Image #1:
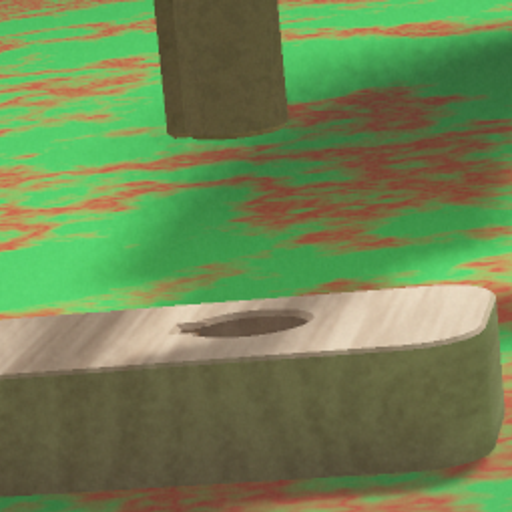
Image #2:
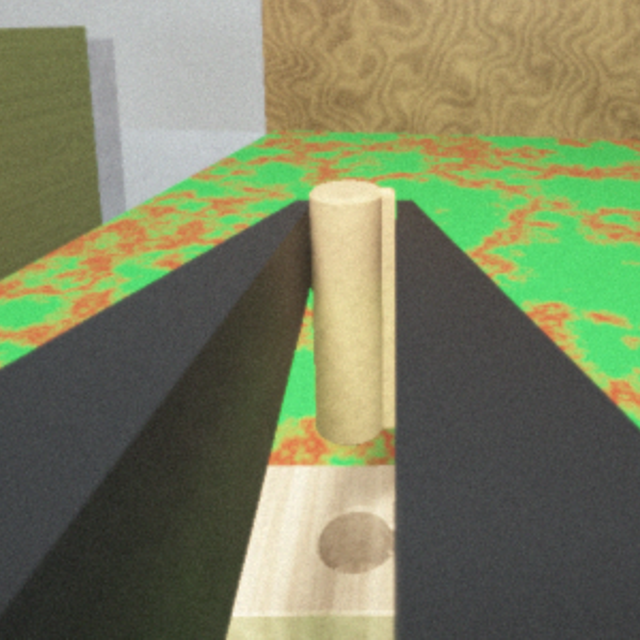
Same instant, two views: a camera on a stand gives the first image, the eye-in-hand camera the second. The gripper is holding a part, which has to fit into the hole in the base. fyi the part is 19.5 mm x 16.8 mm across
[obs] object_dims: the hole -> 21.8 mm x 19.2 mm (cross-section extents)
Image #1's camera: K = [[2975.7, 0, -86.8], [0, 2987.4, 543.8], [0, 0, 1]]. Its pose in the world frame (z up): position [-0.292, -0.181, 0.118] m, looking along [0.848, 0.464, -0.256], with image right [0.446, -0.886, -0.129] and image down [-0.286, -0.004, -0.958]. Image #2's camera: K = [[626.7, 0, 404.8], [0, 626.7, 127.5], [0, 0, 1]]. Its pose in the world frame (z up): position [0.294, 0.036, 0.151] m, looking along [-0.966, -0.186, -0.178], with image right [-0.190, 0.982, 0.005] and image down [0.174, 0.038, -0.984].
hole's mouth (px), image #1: [250, 323]
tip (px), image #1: [237, 132]
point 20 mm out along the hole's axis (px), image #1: [237, 203]
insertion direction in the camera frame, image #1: [0.13, 0.96, 0.26]
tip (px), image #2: [350, 425]
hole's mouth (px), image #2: [356, 537]
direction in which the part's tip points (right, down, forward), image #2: [0.00, 0.98, 0.18]
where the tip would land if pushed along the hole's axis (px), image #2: [351, 537]
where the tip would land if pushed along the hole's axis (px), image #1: [256, 322]
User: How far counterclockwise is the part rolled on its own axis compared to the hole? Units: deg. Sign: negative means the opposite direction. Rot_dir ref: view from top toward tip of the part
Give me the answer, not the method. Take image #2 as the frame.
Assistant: 0
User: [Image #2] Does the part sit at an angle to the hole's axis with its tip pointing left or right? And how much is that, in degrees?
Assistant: 0 degrees
